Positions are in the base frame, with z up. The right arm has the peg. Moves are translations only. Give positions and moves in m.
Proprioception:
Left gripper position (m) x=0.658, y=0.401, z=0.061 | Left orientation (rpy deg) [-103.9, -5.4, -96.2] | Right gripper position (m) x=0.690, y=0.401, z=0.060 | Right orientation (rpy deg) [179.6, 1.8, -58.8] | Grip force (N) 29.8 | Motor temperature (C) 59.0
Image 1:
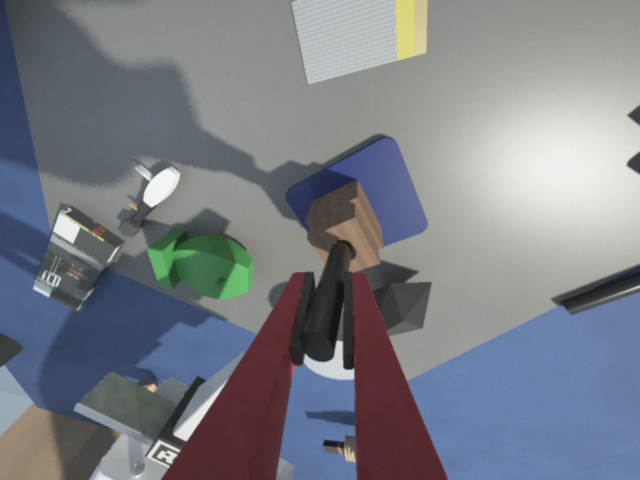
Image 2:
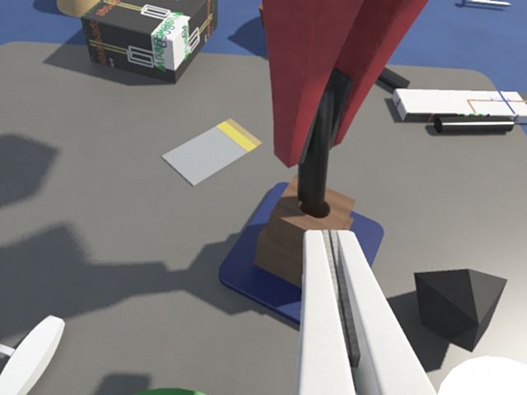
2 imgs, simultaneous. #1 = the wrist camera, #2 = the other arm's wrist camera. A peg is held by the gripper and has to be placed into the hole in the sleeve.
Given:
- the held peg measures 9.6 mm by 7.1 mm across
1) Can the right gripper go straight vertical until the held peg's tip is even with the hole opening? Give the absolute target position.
x=0.690, y=0.401, z=0.056

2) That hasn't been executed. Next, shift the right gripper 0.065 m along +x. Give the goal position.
x=0.755, y=0.401, z=0.060
